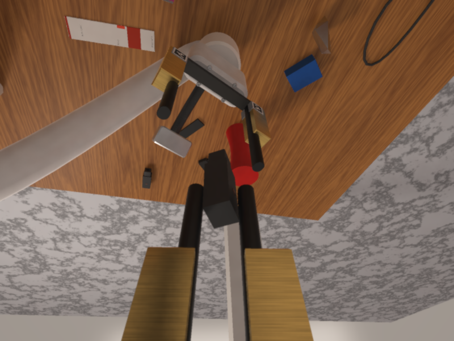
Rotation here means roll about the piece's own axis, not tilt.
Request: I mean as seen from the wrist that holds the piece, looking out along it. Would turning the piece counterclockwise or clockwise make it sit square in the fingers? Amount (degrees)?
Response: clockwise, 20.3°
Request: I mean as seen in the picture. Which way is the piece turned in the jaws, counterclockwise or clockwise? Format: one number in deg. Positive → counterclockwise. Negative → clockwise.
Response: 20.3
